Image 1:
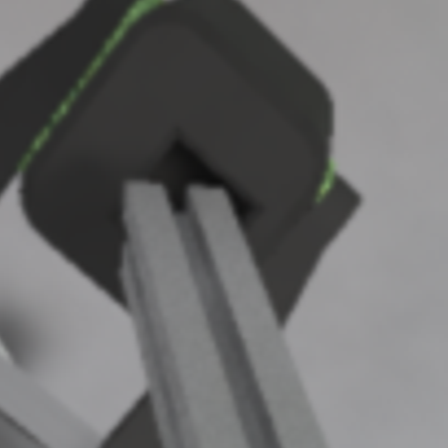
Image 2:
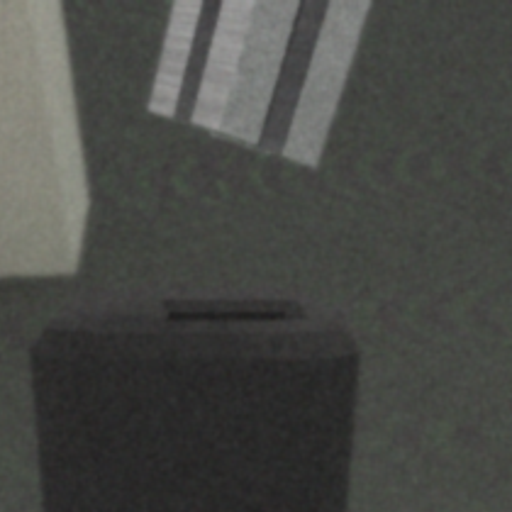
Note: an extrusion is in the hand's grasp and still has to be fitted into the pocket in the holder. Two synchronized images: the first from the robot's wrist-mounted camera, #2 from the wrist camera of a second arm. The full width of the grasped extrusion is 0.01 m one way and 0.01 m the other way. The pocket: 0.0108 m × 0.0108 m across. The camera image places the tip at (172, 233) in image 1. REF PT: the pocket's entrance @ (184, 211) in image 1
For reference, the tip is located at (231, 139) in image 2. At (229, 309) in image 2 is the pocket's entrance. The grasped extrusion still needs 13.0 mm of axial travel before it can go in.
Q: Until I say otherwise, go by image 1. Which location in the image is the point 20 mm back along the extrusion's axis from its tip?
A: (198, 316)
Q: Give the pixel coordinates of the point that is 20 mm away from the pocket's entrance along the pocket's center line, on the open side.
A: (165, 246)
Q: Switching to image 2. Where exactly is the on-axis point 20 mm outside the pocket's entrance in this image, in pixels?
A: (233, 34)
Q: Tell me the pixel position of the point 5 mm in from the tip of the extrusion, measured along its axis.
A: (251, 68)
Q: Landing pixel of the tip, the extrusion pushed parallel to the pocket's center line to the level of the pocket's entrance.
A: (228, 309)
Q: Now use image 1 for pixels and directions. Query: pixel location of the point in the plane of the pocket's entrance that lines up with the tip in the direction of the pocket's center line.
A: (184, 211)
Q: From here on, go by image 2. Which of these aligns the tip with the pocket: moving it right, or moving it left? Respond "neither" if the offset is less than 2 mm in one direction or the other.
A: neither
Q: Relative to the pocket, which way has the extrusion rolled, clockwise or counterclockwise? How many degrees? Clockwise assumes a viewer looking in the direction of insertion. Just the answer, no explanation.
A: counterclockwise, 35 degrees
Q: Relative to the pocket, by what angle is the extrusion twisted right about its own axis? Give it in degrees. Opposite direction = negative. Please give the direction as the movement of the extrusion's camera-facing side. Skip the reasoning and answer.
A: 35
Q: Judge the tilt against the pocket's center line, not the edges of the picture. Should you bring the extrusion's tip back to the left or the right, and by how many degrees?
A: The right, 17°
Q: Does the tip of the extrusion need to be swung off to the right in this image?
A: Yes.
